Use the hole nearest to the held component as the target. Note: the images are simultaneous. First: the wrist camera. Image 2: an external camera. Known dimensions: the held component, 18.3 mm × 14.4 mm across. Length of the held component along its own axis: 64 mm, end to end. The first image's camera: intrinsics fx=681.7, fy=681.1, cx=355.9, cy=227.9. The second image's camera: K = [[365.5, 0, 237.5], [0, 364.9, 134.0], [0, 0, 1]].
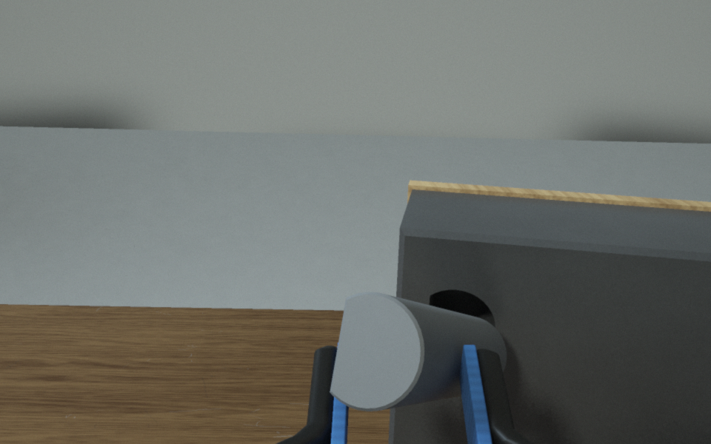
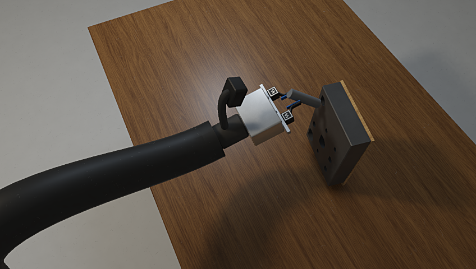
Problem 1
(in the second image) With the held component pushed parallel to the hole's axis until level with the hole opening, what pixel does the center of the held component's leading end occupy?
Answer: (323, 102)
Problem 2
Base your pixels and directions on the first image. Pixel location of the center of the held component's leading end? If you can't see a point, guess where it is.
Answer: (468, 354)
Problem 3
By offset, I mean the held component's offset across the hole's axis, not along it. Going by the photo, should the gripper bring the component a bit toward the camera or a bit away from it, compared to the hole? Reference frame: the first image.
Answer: A bit toward the camera, 1.8 mm.
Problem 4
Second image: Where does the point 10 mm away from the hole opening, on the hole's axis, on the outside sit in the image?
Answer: (317, 101)
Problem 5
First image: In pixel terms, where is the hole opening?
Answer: (453, 327)
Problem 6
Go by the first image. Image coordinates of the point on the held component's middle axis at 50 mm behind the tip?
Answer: (398, 351)
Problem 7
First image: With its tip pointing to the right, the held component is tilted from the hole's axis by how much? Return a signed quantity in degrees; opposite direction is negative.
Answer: 15
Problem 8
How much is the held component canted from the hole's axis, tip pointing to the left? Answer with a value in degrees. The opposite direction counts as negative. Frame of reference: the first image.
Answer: -15
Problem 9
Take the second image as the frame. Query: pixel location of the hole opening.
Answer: (322, 100)
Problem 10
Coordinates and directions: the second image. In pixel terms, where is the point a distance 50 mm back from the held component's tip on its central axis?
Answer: (295, 95)
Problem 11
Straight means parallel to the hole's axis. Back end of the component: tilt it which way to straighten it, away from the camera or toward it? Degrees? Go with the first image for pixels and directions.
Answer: Away from the camera, 29°
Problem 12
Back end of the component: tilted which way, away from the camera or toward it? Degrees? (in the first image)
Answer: Toward the camera, 29°
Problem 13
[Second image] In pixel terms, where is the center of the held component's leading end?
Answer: (318, 103)
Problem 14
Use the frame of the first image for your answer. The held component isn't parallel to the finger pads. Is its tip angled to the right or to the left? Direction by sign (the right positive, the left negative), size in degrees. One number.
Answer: 22
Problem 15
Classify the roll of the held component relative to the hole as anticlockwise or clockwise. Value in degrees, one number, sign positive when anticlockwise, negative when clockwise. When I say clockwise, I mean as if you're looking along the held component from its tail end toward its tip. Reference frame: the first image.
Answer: 0
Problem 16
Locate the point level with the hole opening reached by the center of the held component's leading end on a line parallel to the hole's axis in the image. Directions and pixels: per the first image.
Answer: (469, 334)
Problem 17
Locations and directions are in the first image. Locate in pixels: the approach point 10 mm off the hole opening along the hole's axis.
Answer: (452, 346)
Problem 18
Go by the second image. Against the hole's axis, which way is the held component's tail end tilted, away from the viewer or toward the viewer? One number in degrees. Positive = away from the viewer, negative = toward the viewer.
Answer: -17
